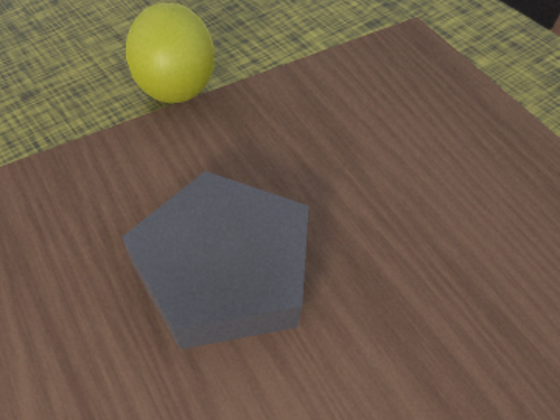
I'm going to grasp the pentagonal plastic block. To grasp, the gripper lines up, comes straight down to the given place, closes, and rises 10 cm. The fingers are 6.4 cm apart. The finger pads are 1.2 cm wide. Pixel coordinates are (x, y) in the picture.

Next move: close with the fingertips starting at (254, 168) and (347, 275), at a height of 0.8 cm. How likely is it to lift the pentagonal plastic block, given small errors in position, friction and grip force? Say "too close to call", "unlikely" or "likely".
unlikely
